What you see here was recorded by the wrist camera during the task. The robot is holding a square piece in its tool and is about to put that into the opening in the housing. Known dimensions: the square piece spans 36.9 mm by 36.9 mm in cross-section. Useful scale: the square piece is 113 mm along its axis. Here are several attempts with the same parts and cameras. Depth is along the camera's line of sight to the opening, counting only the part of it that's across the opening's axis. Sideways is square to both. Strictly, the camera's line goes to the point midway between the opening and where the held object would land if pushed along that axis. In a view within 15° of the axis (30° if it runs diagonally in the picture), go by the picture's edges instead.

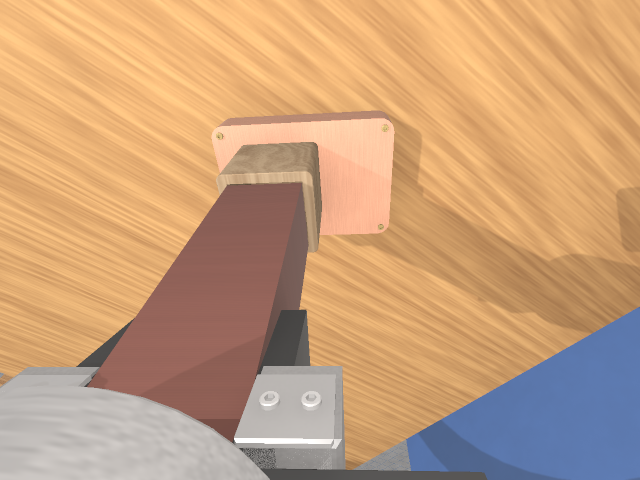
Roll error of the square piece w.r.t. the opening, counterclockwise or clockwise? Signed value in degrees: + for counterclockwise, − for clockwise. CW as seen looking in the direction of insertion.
0
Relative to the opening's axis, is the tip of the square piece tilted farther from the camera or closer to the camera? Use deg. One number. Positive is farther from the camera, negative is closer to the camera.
0
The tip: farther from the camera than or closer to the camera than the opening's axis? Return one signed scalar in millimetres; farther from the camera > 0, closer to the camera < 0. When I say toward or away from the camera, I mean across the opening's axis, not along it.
0
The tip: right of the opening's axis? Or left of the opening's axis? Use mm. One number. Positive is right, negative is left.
0
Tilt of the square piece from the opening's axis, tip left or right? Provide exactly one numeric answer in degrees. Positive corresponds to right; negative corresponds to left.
0
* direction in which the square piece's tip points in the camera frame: [0.04, -0.56, 0.83]

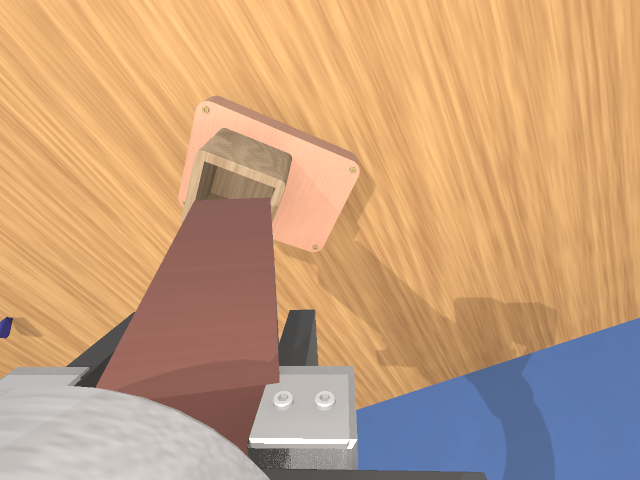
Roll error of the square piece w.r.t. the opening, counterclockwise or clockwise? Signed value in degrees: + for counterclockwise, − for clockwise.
22
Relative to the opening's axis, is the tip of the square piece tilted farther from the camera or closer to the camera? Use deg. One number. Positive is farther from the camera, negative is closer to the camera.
8
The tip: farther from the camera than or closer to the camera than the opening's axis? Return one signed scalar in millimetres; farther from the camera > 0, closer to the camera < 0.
6
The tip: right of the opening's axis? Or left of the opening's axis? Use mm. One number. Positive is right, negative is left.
8
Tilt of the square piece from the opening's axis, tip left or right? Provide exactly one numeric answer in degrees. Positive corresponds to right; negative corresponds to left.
-5
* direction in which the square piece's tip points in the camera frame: [-0.16, -0.46, 0.87]

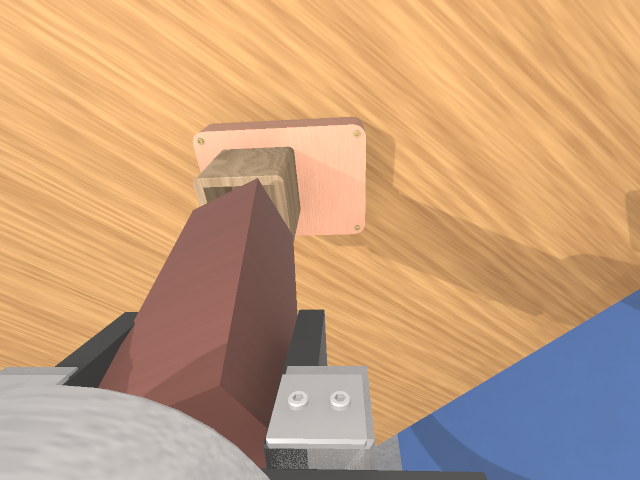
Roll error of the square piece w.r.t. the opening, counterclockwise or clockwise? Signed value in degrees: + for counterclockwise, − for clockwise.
21
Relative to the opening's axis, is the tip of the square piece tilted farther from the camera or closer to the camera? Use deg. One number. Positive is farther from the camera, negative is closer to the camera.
6
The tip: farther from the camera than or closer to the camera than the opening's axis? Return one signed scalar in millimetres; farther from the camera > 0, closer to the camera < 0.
-3
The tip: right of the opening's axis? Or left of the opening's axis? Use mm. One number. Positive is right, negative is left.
1
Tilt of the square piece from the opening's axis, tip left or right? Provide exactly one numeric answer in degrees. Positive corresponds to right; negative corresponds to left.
-6
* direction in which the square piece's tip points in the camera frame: [-0.11, -0.52, 0.85]

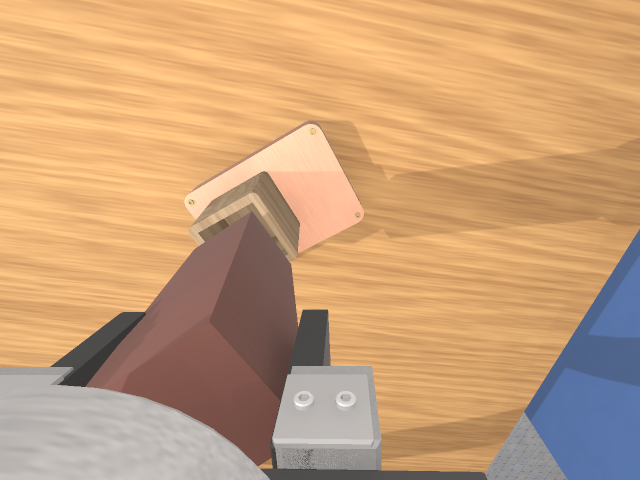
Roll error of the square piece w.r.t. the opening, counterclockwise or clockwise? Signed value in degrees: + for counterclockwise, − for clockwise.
3
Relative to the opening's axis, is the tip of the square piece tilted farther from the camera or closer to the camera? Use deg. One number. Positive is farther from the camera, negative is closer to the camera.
11
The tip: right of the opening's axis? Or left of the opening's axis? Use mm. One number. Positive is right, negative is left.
3
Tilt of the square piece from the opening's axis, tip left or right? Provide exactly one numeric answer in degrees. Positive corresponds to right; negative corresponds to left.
-1
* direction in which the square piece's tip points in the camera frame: [-0.14, -0.29, 0.95]

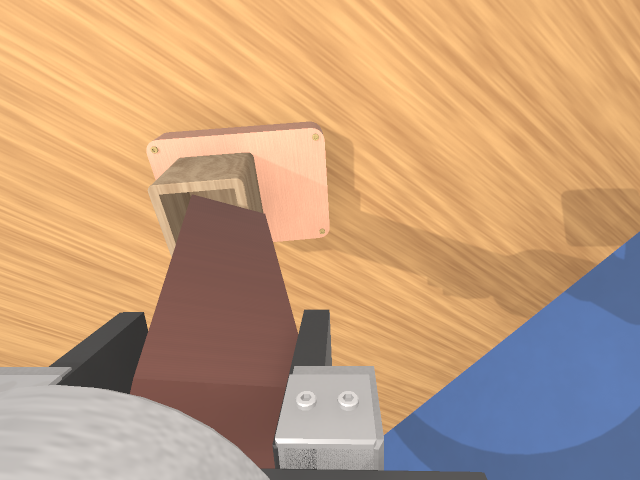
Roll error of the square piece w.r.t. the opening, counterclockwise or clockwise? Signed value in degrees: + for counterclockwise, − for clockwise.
-26
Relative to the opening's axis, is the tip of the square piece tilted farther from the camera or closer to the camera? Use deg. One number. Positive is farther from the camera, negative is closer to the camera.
9
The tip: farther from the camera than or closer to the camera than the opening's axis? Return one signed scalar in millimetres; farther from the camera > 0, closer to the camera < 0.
0
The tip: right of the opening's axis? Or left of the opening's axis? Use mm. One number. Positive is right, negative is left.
9
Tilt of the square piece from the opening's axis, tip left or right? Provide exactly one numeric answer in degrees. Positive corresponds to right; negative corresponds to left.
-7
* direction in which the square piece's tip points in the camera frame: [-0.26, -0.43, 0.87]

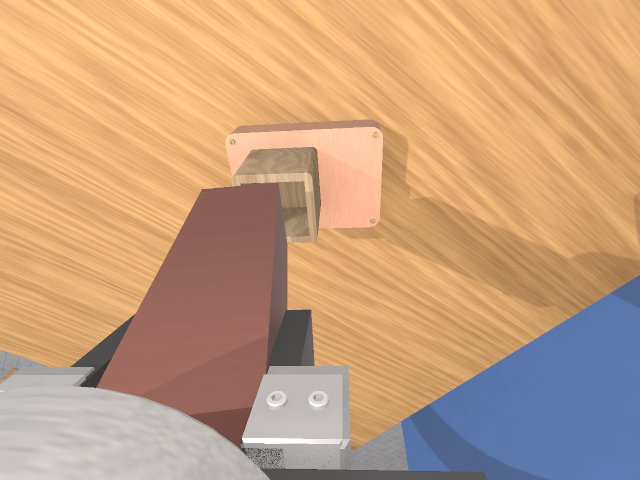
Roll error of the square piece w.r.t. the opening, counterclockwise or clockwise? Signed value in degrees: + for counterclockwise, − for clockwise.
0
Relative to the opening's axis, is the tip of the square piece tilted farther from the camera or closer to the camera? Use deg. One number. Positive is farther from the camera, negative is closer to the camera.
4
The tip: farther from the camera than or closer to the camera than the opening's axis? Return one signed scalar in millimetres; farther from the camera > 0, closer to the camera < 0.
-6
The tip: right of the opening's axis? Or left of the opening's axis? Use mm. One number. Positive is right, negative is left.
-13
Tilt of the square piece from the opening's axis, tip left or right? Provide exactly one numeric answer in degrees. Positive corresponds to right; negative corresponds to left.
-7
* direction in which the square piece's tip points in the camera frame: [-0.09, -0.55, 0.83]

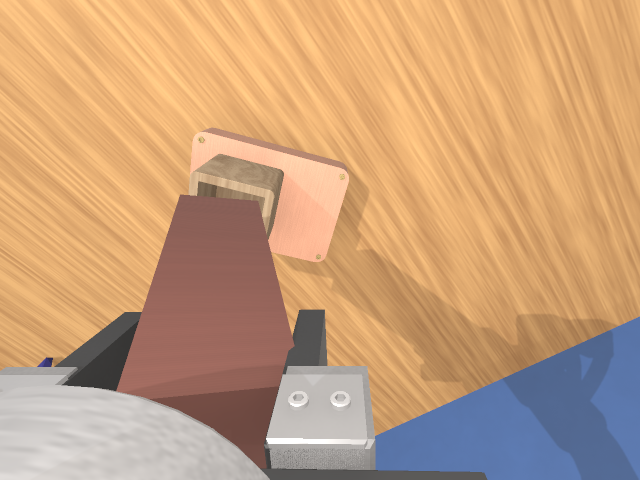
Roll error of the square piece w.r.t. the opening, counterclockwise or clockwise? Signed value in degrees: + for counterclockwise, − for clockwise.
4
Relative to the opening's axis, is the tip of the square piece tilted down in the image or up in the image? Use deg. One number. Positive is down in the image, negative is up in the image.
-2
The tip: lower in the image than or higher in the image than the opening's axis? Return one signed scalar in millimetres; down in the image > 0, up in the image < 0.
-3
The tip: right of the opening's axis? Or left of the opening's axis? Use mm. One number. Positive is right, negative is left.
2
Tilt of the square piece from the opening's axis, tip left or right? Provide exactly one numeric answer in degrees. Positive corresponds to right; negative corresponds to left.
-16
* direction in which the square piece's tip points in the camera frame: [-0.26, -0.47, 0.84]

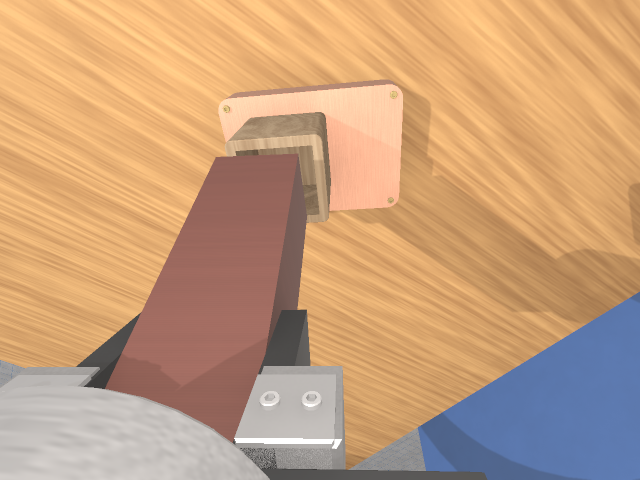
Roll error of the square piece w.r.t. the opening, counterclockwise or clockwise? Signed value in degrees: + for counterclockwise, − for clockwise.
-2
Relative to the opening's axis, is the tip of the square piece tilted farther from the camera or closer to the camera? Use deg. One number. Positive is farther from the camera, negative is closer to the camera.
-11
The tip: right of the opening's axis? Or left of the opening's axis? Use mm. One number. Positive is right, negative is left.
-6
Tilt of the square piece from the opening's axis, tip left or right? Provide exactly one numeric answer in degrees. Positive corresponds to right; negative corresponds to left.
-6
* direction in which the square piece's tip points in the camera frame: [0.03, -0.72, 0.69]
